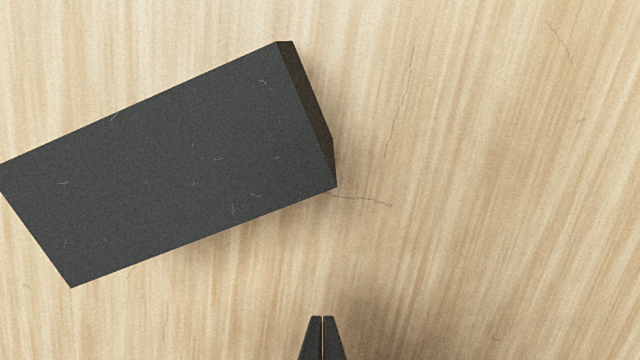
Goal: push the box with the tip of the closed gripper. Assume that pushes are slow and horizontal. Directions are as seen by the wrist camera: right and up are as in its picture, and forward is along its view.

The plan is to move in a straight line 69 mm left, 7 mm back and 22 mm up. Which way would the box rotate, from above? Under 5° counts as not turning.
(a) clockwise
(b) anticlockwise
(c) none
a

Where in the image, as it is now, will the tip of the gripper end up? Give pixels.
(48, 246)

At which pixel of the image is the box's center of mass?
(193, 151)
